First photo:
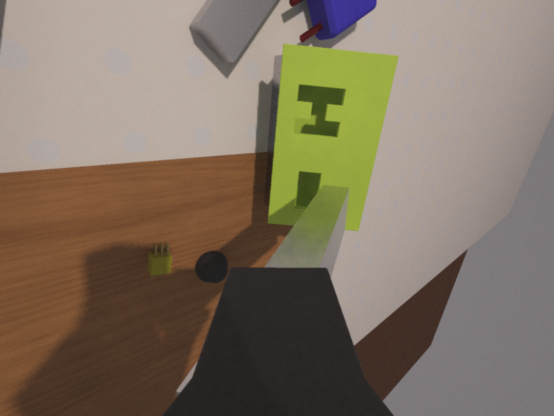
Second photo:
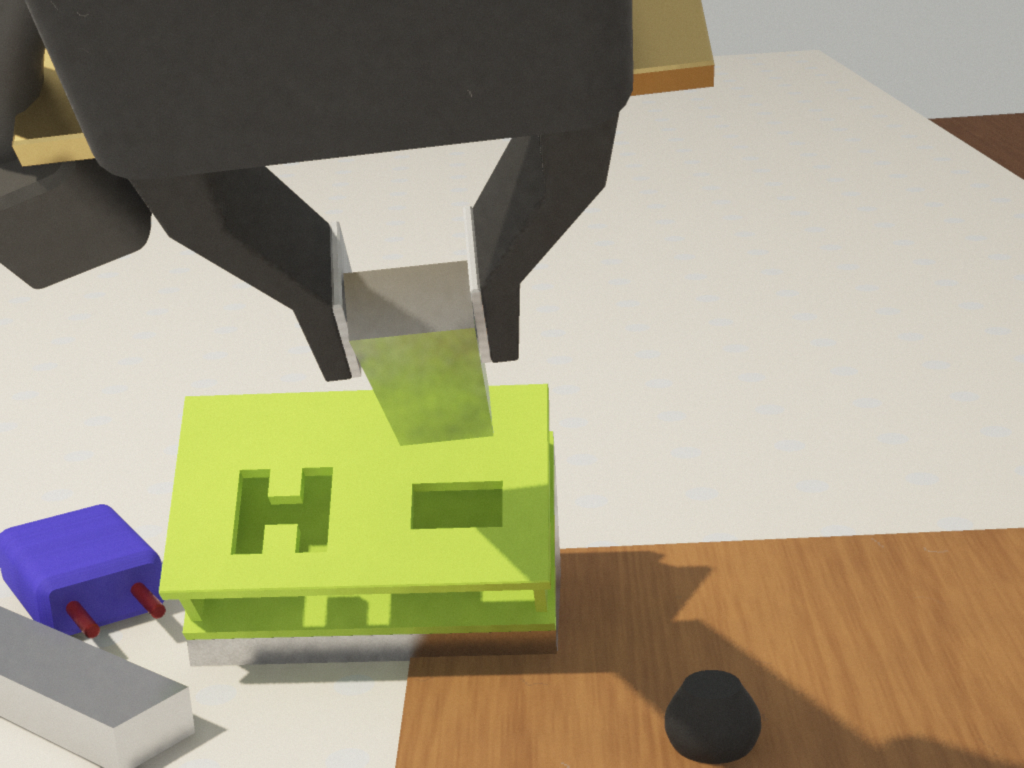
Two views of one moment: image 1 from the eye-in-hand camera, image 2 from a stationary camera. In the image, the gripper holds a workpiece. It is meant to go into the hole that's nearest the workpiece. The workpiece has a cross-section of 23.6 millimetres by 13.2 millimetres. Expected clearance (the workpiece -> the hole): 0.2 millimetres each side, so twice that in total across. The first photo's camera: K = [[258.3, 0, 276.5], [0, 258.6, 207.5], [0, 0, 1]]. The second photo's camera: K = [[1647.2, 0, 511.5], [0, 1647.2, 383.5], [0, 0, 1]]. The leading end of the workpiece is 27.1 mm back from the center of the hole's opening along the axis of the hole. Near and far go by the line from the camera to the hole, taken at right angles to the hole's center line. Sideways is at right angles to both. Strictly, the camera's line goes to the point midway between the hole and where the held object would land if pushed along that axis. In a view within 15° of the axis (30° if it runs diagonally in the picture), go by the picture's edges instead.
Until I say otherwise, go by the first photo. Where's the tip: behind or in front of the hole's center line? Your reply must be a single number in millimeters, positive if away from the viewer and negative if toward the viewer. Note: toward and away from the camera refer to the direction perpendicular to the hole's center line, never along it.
5.1
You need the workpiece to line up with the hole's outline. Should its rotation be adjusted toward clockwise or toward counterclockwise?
It should be adjusted toward clockwise.
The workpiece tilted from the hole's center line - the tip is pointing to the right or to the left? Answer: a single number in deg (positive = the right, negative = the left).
19
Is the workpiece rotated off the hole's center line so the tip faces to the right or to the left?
Right
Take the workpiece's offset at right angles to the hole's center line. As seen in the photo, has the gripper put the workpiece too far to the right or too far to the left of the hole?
It has put it too far to the right.
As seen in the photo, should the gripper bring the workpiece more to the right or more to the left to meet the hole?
It should bring it more to the left.
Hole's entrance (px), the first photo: (307, 191)
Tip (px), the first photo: (334, 207)
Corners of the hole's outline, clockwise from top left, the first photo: (299, 171), (321, 173), (315, 210), (294, 208)
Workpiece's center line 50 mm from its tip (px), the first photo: (311, 258)
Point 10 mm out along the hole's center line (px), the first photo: (309, 196)
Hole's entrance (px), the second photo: (456, 504)
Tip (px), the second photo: (444, 415)
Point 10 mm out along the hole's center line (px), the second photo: (452, 486)
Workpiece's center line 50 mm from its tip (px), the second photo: (430, 370)
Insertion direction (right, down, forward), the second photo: [0.07, 0.54, 0.84]
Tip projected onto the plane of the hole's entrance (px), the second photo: (455, 468)
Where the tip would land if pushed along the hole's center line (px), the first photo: (325, 191)
